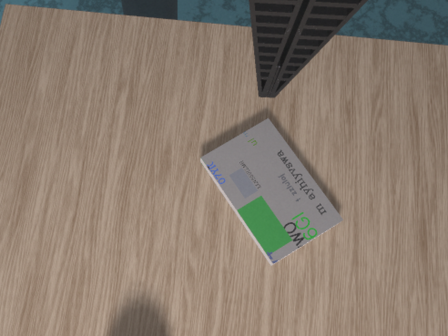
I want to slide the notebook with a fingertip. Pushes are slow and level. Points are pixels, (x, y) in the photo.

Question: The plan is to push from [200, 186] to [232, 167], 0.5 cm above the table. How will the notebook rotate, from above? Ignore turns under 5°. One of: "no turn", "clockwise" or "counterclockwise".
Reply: clockwise
